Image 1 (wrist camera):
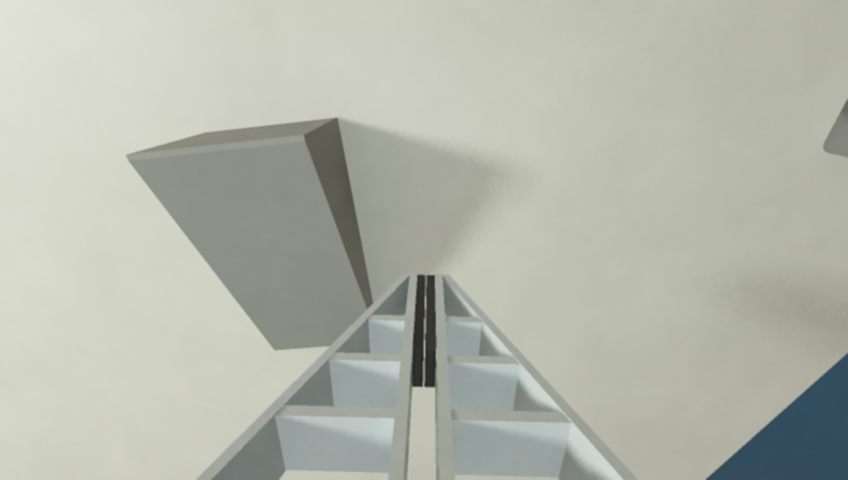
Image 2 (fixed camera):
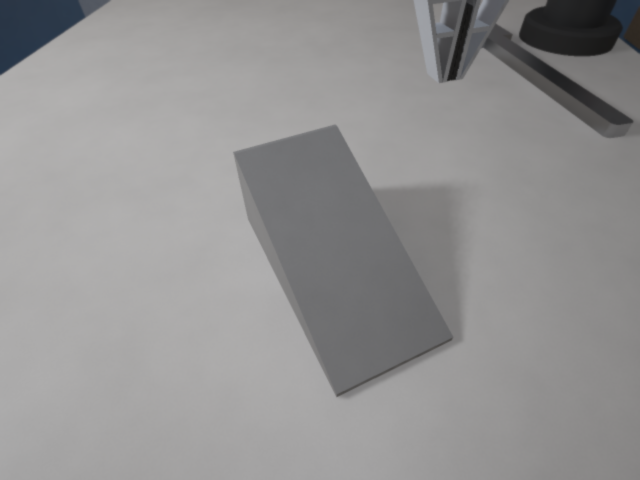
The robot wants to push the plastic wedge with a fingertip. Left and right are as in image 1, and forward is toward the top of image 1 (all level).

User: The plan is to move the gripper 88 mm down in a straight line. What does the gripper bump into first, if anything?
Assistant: The table
